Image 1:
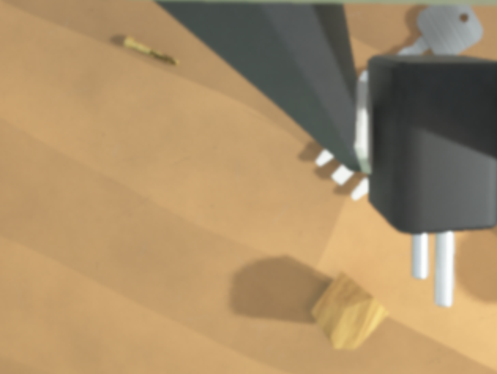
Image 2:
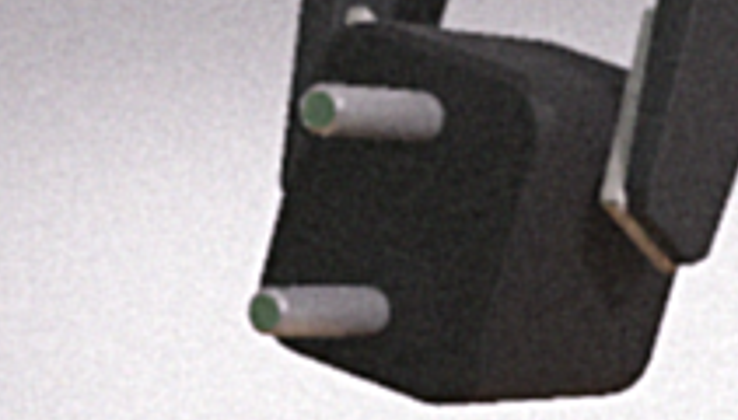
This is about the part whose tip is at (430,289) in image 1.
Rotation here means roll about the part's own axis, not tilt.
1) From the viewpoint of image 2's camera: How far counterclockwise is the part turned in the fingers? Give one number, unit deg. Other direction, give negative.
-17.8
